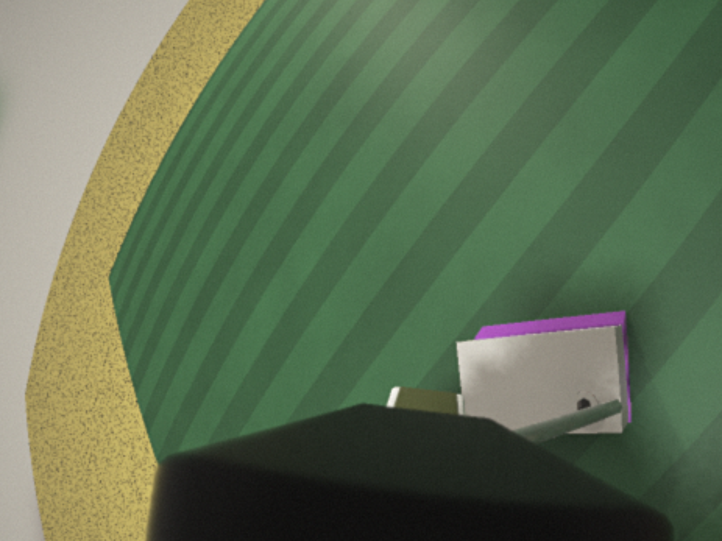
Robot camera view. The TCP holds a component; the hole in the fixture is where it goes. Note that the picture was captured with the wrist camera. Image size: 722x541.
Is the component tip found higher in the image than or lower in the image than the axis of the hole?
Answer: higher
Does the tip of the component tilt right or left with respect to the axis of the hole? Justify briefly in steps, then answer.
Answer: Tip at (616, 406)
30 mm back along its center line: (563, 424)
If it were straight, that would be at (600, 427)
The difference has a component of 38.2 px left
At about 3.34 px/mm, that's 38.2 / 3.34 = 11.4 mm
Its tail end leans asin(11.4 / 30) = 22° that way, so its tip points right
Answer: right
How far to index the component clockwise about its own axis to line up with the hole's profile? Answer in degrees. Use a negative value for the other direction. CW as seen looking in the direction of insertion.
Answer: -20
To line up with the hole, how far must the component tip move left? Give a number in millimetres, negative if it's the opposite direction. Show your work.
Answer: Tip at (616, 406), hole at (583, 405)
Gap along the axis ≈ 5.9 mm
Pushed straight in, it lands at (619, 402)
Its miss has a component of 35.0 px right
Scale that way ≈ 2.7 px/mm
Offset = 35.0 / 2.7 = 13.0 mm
Answer: 13.0
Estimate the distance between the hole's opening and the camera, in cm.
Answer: 17.1 cm
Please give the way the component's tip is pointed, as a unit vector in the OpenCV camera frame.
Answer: [0.82, -0.08, 0.57]
